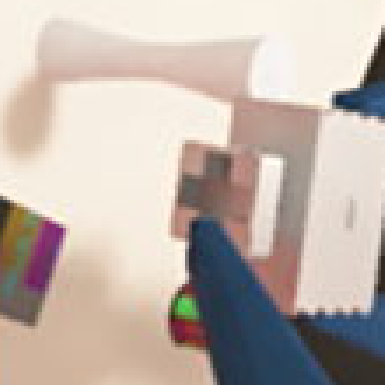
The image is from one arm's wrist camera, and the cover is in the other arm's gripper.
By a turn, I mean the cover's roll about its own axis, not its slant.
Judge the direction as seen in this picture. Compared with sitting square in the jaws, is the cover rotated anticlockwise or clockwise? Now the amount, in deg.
9 deg anticlockwise
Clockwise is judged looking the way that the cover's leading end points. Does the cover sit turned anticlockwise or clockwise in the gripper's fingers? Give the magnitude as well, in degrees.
9 deg clockwise
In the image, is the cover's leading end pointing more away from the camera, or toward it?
Toward
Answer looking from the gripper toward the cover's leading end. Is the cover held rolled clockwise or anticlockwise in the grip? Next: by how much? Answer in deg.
9 deg clockwise
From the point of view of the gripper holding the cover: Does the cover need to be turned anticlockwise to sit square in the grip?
Yes
